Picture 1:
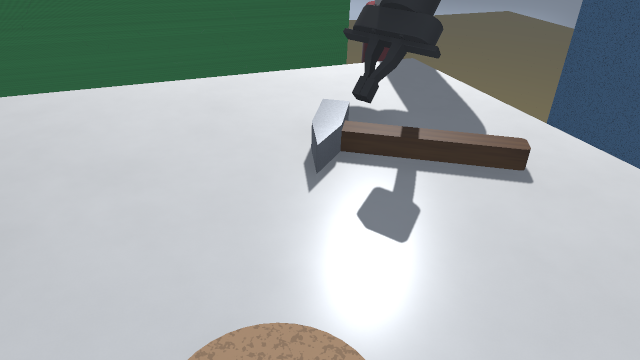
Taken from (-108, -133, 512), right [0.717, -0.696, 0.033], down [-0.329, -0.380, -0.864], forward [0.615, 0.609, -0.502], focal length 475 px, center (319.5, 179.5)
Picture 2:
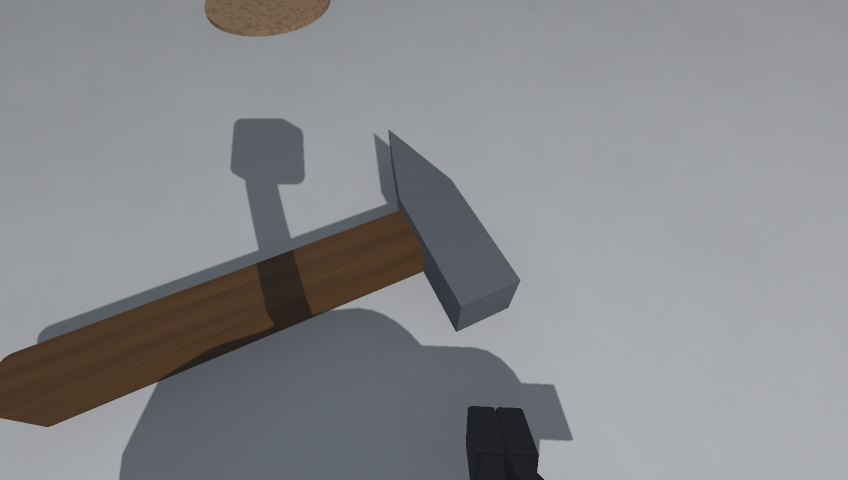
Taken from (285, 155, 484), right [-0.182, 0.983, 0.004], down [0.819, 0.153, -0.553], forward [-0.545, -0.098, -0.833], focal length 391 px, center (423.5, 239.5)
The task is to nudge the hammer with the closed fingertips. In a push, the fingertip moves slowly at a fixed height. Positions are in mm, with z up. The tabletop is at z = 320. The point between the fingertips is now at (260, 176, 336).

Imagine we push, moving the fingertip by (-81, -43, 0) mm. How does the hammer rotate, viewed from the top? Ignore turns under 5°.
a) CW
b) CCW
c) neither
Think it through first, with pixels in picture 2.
The push goes from (493, 426) to (416, 221).
In picture 2, it goes mostly up.
The center of mass is at (424, 239).
The push's line passes through the center of mass.
Pushing up, through the center of mass, slides it with almost no turn.
Answer: c
